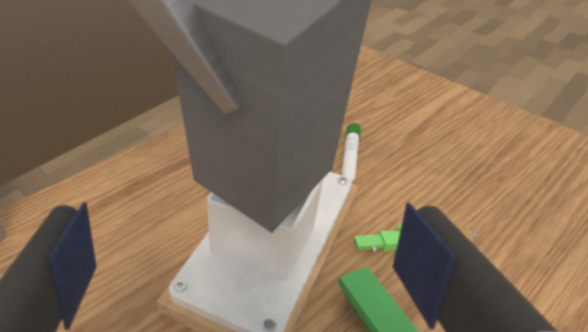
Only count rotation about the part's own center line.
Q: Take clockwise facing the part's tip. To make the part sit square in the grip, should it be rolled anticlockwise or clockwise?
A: Clockwise
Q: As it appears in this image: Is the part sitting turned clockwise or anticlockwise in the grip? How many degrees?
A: Clockwise, 14°
